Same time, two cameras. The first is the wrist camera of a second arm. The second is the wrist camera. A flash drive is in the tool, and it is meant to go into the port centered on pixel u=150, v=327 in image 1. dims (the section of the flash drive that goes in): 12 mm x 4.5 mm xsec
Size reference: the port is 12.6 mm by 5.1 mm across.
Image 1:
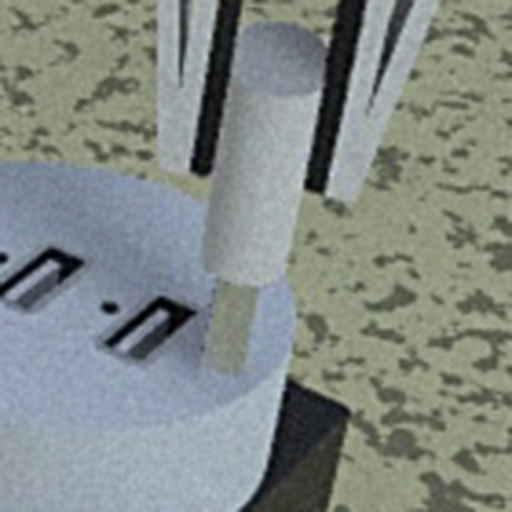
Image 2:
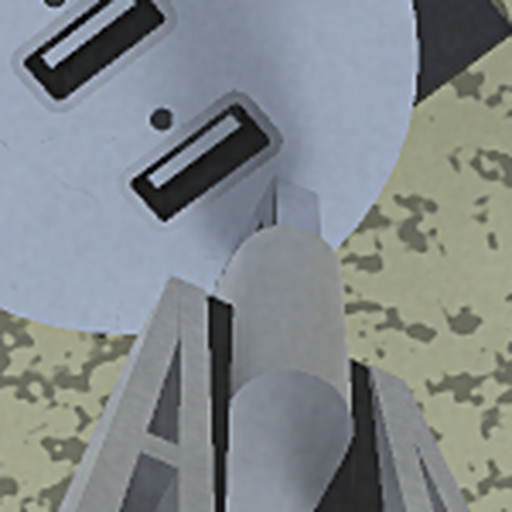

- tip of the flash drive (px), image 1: [225, 341]
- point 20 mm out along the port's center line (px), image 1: [177, 171]
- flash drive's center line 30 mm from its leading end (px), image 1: [272, 97]
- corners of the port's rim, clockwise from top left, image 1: [101, 344], [160, 294], [199, 312], [140, 362]
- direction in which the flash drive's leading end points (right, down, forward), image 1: [-0.08, 0.78, 0.62]
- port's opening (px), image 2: [199, 162]
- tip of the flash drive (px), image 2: [267, 239]
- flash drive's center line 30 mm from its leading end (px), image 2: [266, 430]
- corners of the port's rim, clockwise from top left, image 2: [127, 182], [237, 100], [272, 142], [163, 223]
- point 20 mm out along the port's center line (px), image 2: [190, 269]
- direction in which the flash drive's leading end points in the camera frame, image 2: [0.00, -0.22, 0.98]
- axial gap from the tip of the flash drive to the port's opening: 2 mm
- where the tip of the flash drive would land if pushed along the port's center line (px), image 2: [267, 229]
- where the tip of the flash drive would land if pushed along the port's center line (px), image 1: [222, 356]
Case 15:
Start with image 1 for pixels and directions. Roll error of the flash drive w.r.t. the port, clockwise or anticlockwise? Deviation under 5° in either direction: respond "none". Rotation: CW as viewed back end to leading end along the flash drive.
anticlockwise
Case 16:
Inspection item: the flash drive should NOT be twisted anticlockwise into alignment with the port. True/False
True
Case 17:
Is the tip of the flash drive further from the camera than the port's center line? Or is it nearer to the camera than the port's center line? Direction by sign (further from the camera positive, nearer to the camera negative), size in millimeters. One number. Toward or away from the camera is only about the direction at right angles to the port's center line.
-3
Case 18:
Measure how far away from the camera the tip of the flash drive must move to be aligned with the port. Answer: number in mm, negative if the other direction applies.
+3
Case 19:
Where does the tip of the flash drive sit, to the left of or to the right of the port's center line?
right
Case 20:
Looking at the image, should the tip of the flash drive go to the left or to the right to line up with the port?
left
